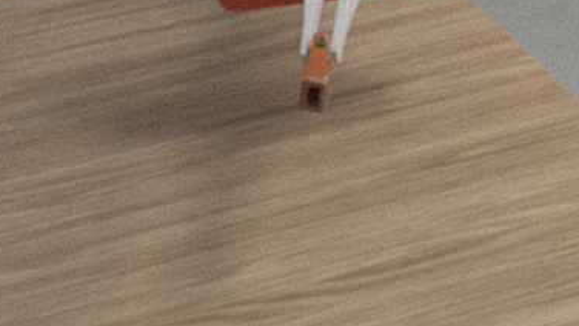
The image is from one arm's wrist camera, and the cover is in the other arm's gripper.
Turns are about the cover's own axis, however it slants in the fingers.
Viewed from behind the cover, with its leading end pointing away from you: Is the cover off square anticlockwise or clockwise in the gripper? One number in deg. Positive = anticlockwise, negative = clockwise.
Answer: 15.9
